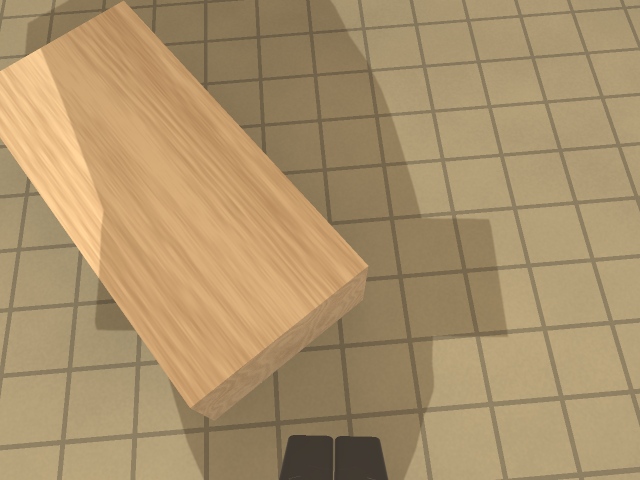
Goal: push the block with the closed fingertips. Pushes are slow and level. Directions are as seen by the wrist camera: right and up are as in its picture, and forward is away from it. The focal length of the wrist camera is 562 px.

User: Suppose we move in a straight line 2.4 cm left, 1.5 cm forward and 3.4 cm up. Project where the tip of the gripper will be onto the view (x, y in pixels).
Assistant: [227, 298]

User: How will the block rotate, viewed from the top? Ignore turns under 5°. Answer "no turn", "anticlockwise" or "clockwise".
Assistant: no turn

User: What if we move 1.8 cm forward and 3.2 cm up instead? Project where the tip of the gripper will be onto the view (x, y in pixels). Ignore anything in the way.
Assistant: [331, 304]
